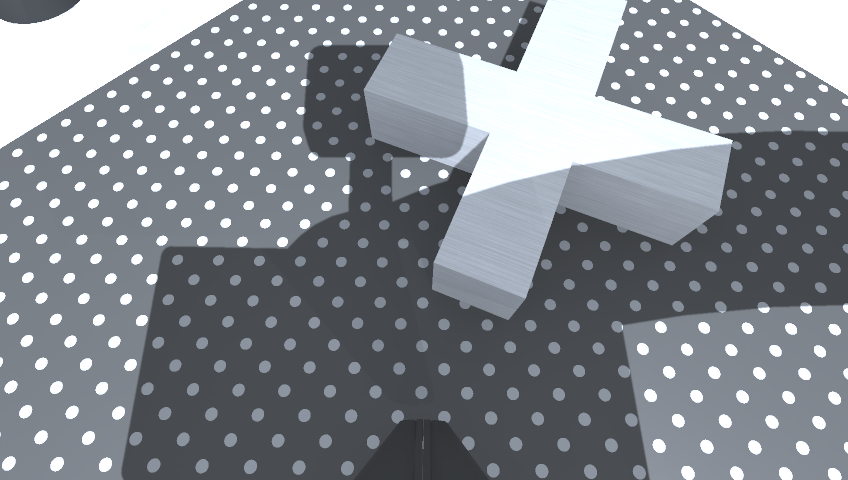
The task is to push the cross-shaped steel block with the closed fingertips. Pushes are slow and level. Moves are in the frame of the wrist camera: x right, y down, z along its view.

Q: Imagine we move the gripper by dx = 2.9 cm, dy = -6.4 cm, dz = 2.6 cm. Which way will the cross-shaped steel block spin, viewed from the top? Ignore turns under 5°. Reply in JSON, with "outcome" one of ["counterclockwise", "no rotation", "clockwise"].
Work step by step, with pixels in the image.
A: The push goes from (423, 425) to (509, 202).
In the image, it goes mostly up.
The center of mass is at (533, 138). Projected to the push's height, it's at (528, 152).
The push's line passes through the center of mass.
Pushing up, through the center of mass, slides it with almost no turn.
Answer: {"outcome": "no rotation"}
